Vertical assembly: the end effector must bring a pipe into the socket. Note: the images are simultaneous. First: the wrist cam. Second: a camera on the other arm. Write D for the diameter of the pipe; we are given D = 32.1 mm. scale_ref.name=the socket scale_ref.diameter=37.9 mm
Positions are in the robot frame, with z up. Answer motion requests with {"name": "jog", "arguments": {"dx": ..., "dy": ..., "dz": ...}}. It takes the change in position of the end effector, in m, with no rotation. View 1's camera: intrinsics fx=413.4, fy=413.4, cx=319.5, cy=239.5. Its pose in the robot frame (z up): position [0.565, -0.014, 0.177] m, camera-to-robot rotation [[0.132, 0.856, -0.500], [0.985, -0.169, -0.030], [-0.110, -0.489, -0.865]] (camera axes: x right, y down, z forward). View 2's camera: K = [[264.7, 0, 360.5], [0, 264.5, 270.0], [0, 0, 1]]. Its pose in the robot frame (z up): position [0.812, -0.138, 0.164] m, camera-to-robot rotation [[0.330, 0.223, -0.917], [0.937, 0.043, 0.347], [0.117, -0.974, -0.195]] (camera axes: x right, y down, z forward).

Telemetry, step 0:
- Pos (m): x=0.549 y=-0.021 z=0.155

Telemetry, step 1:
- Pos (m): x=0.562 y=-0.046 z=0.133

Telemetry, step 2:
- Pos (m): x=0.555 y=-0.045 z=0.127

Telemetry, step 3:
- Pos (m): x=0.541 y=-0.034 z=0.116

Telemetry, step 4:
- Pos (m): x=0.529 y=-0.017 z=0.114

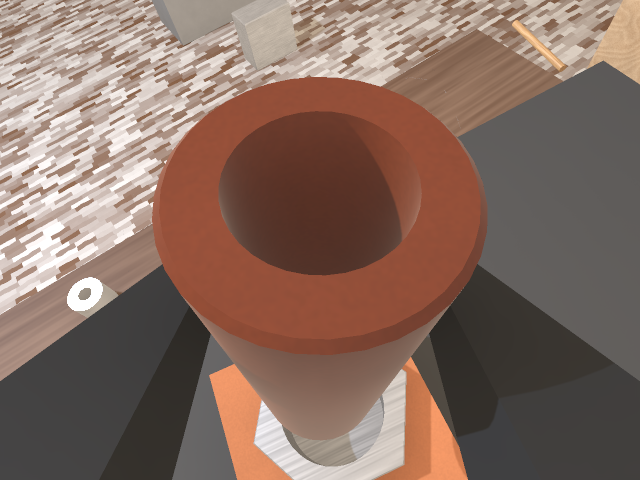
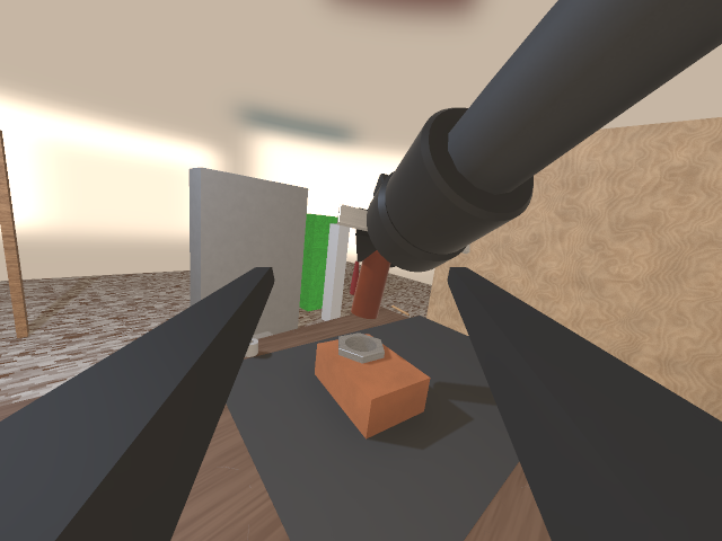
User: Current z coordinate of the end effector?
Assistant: 0.114 m

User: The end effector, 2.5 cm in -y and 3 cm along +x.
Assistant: {"name": "jog", "arguments": {"dx": 0.030, "dy": -0.025, "dz": 0.000}}
